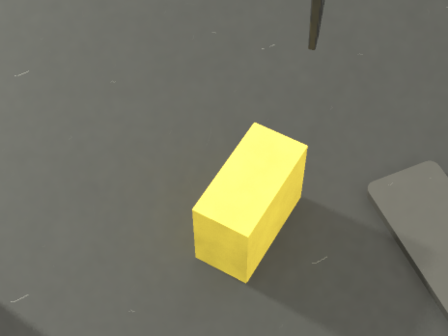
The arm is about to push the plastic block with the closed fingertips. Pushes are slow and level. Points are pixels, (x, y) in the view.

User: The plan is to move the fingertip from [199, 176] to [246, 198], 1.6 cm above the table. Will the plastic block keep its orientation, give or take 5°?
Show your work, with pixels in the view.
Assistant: In the view, it goes mostly right.
The center of mass is at [250, 202]. Projected to the push's height, it's at [249, 215].
The push's line passes above the center of mass.
Pushing right, above the center of mass, turns it clockwise.
Answer: No.
